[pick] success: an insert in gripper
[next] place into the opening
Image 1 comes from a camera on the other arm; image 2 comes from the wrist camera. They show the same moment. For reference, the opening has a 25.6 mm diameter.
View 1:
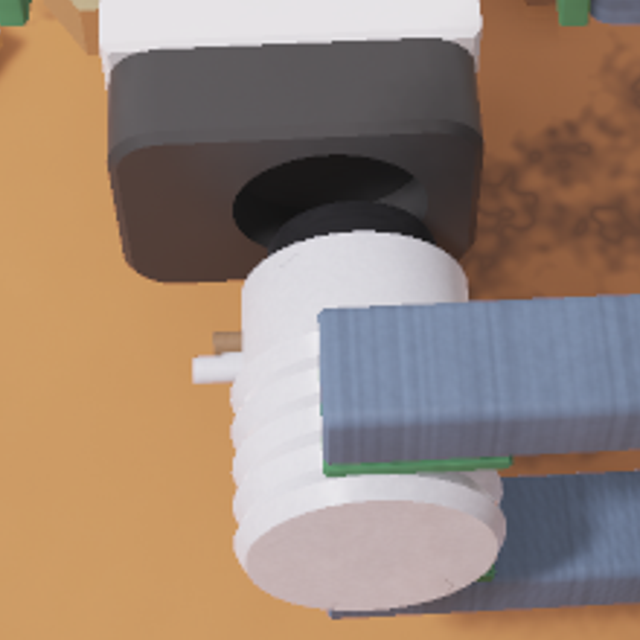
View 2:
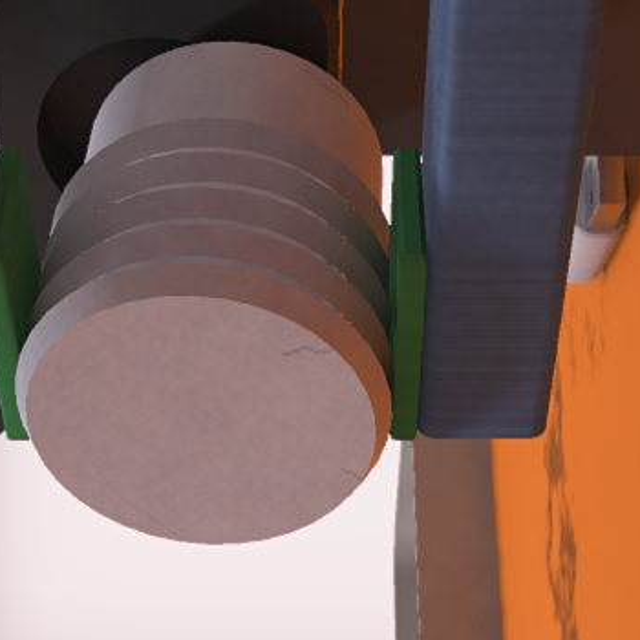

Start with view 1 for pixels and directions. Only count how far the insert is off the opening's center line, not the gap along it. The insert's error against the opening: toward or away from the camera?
Away
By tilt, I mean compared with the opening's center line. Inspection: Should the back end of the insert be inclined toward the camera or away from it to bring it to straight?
The back end should be inclined 3° away from the camera.
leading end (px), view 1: (351, 247)
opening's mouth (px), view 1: (330, 208)
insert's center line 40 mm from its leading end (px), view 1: (369, 520)
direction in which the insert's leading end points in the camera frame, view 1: [-0.07, -0.79, 0.61]
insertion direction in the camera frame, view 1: [-0.07, -0.82, 0.57]
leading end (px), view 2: (242, 124)
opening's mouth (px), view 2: (158, 142)
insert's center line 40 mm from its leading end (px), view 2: (206, 390)
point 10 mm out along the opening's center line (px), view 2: (152, 200)
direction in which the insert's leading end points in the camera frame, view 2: [0.05, -0.73, 0.68]
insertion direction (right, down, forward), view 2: [0.00, -0.74, 0.68]
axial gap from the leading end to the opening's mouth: 0.7 mm
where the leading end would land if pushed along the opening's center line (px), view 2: (242, 120)
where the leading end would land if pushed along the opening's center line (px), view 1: (351, 242)
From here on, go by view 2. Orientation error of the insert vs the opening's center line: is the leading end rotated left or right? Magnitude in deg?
right, 3°
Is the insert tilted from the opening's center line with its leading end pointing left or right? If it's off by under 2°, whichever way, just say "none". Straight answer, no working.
right
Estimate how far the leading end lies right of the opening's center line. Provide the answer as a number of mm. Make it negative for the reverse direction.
8.6
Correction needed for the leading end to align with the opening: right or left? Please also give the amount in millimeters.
left, 8.6 mm
